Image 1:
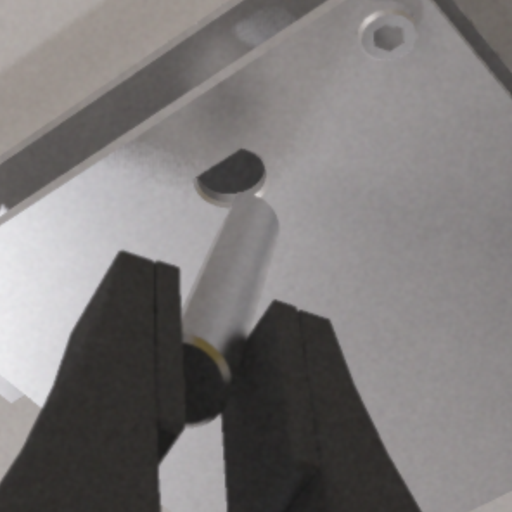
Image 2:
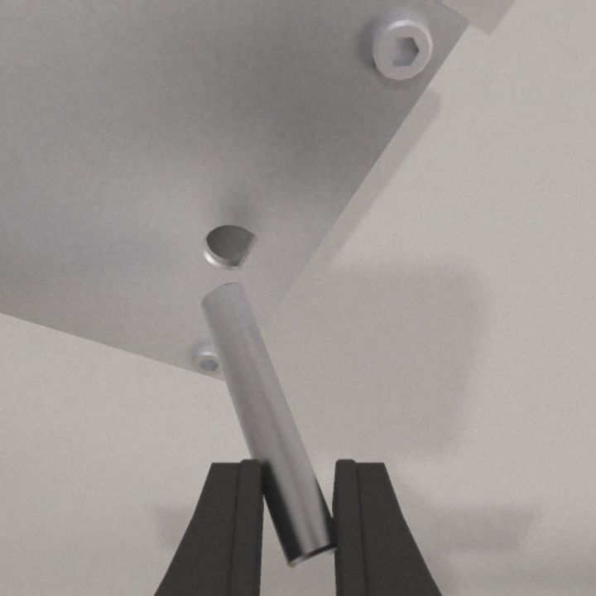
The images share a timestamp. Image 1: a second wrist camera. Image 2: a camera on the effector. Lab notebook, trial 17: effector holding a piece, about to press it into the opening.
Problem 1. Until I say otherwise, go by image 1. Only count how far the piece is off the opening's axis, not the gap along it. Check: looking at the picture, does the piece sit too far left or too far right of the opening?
Too far right
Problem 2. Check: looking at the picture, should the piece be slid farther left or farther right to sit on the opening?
Farther left
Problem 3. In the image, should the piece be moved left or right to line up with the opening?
Left
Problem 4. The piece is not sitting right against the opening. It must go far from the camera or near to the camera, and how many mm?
Far from the camera, by 1.2 mm.
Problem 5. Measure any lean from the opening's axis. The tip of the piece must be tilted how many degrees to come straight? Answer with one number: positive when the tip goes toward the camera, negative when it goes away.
+24°
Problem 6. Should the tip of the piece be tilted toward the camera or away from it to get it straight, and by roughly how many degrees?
Toward the camera, 24°
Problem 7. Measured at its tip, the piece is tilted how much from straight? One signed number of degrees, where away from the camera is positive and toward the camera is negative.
+24°
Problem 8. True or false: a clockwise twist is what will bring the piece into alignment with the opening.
True
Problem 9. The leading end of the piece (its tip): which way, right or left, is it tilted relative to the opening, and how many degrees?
Right, 10°
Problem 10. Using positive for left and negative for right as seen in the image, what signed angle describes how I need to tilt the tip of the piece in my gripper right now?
10°
